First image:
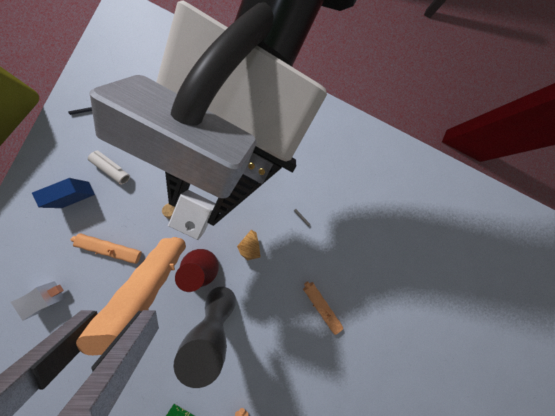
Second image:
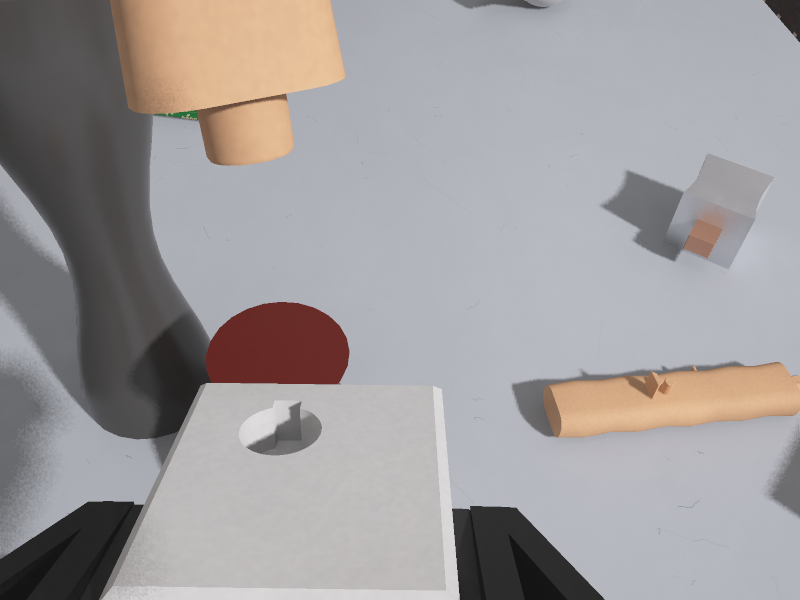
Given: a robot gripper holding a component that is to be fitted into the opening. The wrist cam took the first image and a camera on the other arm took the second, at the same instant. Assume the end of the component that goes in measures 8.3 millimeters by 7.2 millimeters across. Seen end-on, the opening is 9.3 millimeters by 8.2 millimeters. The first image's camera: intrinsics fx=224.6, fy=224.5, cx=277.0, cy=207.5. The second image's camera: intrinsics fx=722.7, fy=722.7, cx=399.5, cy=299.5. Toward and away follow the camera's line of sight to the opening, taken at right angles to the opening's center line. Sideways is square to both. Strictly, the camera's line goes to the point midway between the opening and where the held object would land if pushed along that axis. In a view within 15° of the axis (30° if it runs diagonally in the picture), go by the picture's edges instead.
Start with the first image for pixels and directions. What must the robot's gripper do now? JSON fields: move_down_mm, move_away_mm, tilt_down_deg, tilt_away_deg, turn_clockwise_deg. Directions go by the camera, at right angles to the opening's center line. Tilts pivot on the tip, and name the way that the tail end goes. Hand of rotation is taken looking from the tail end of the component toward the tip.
{"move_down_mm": -0.5, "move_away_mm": 0.7, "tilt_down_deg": -5, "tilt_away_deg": 3, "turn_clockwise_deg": 28}
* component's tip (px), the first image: (175, 241)
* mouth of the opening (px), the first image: (190, 225)
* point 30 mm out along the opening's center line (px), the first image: (172, 242)
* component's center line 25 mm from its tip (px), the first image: (160, 261)
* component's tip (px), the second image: (251, 153)
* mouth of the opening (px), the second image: (280, 429)
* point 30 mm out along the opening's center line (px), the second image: (259, 126)
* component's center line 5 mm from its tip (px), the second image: (239, 91)
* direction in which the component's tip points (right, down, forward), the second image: [0.09, 0.89, 0.45]
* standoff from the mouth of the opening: 27.9 mm
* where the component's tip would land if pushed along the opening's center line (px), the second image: (273, 432)
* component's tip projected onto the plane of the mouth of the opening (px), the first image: (191, 225)
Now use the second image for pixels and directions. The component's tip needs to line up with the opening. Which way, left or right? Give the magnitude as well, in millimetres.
0.8 mm right
